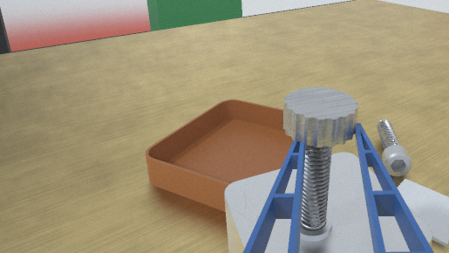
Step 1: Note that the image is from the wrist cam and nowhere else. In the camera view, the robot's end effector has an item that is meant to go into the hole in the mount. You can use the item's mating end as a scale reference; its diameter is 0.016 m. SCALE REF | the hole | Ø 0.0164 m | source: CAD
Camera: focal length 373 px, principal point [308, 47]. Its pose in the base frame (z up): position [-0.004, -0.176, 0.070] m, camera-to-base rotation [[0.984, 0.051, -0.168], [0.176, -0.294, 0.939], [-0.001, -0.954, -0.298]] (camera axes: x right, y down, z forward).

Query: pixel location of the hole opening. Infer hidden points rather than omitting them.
[312, 220]
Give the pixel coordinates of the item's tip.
[312, 219]
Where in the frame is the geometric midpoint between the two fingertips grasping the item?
[330, 128]
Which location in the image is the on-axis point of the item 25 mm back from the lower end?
[315, 183]
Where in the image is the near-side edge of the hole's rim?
[312, 231]
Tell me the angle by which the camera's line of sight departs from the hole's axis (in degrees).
48
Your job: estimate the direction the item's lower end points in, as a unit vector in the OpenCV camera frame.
[-0.06, 0.95, 0.30]
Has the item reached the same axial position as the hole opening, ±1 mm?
Yes
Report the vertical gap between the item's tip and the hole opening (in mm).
0.6
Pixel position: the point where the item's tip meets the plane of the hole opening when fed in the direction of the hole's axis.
[312, 220]
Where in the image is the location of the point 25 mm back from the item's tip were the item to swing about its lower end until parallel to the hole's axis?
[312, 182]
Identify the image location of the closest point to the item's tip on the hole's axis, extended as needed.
[312, 219]
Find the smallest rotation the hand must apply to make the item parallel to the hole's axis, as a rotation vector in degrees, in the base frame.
[0, -3, 0]
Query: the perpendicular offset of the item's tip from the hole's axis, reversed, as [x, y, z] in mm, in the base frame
[0.0, -0.1, 0.0]
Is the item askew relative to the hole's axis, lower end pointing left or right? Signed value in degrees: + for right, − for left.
-3
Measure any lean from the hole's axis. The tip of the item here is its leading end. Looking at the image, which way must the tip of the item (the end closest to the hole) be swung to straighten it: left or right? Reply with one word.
right
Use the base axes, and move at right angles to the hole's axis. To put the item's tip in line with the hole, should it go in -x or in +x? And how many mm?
0.0 mm
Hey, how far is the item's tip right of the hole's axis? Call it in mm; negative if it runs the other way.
0.0
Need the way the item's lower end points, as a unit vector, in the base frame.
[-0.06, -0.01, -1.00]
